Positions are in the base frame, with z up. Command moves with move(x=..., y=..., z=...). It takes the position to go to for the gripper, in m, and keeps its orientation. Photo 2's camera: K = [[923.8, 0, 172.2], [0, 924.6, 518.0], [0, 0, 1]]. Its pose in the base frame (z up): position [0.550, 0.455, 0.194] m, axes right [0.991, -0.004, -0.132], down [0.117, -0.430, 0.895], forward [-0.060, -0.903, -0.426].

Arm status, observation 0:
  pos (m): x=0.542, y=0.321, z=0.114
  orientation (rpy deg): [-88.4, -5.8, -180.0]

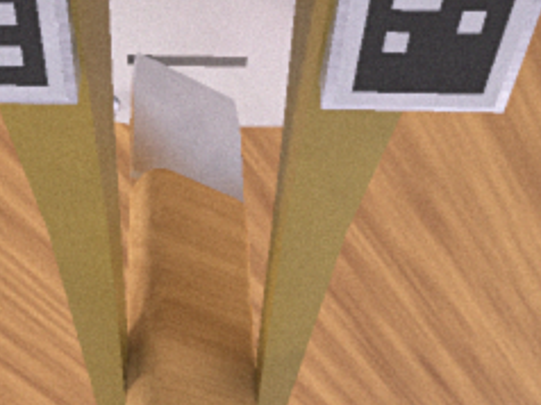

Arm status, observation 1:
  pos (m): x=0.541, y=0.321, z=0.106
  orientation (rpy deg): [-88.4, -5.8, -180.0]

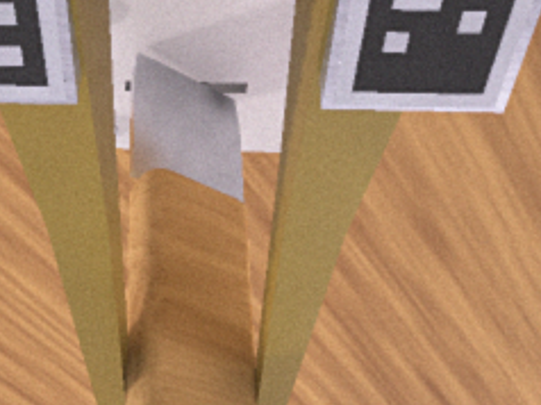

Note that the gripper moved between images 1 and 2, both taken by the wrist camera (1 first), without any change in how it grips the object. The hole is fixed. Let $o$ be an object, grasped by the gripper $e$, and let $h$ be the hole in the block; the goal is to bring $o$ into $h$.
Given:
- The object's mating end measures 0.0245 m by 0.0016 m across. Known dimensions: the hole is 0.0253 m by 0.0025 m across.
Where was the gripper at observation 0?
x=0.542, y=0.321, z=0.114

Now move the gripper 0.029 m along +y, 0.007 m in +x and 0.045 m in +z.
move(x=0.548, y=0.350, z=0.151)

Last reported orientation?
[-88.4, -5.8, -180.0]
